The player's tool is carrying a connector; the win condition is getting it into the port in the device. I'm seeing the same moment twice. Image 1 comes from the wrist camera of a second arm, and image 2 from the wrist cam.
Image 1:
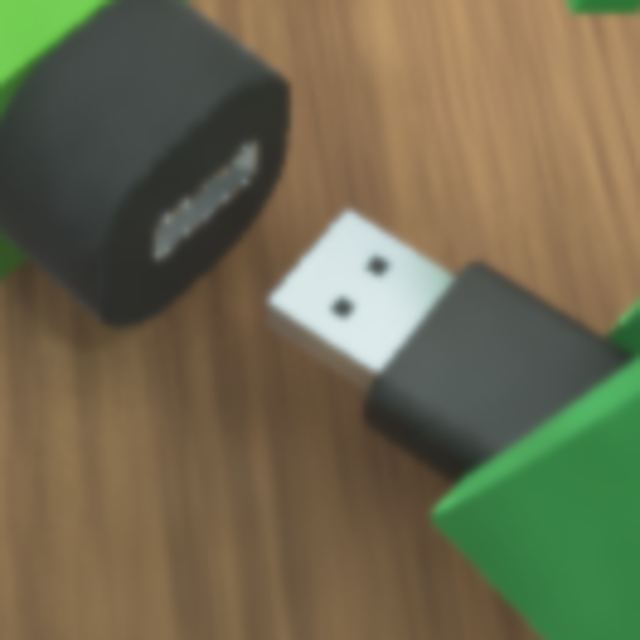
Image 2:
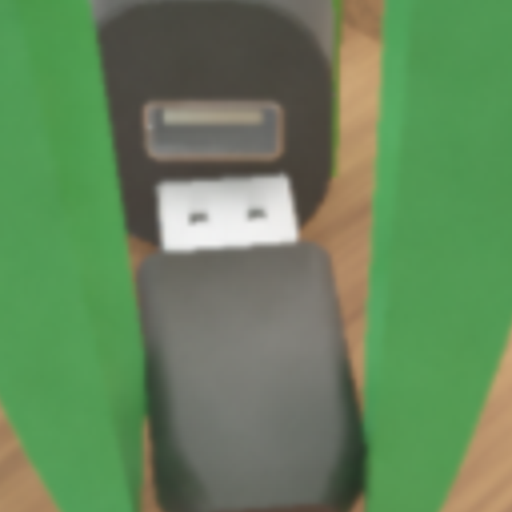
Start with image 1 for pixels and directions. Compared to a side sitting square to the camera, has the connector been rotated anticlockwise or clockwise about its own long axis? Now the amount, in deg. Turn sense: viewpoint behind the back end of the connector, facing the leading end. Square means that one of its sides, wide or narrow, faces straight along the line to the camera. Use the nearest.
Clockwise, 27 degrees
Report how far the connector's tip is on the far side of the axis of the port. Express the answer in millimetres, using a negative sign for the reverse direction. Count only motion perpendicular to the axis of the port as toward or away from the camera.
1
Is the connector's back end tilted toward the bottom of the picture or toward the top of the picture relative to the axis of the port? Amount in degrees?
Up, 6 degrees
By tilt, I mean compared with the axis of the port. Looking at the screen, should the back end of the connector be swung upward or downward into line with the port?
downward
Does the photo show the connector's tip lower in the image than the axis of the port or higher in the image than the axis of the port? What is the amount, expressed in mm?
Higher, 1 mm
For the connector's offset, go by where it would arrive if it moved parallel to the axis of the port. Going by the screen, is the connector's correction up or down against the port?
The correction is down on the screen.
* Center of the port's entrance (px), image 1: [205, 201]
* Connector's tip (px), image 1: [305, 265]
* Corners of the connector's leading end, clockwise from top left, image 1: [346, 207], [342, 233], [264, 324], [266, 299]
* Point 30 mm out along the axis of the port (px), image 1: [460, 408]
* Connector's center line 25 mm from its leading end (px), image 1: [545, 421]
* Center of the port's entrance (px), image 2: [213, 130]
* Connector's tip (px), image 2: [223, 200]
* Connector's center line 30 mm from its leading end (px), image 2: [253, 418]
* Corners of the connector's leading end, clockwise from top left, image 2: [157, 183], [286, 174], [287, 217], [161, 225]
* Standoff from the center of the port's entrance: 11 mm
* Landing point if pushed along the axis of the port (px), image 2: [226, 130]
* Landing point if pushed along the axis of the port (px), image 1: [215, 192]
